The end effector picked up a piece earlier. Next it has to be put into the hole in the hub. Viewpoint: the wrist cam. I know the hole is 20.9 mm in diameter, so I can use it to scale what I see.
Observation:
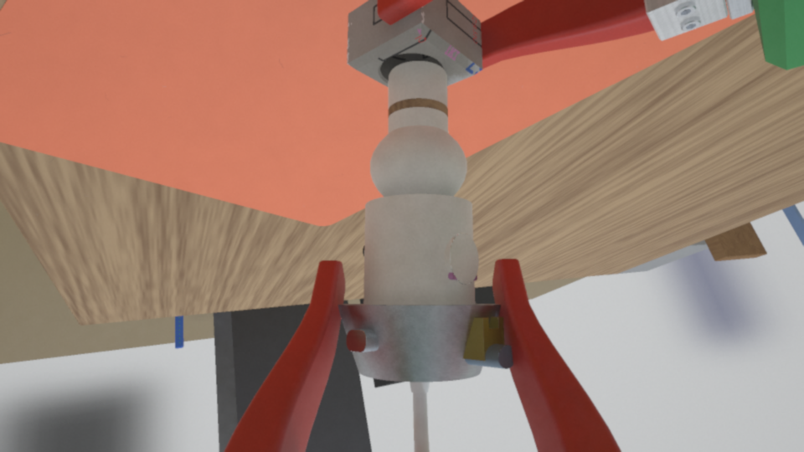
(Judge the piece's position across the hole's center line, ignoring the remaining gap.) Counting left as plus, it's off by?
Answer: -2 mm
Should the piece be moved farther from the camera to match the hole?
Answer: No
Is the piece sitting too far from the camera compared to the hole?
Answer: Yes
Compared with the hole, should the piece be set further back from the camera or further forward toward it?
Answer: Further forward
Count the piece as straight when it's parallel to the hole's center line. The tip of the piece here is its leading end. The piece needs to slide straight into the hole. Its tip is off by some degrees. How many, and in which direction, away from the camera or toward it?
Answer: 2 degrees, toward the camera.
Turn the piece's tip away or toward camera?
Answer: away
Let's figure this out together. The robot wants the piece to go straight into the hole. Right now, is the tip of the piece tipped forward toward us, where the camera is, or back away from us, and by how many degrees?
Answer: Forward toward us, 2 degrees.
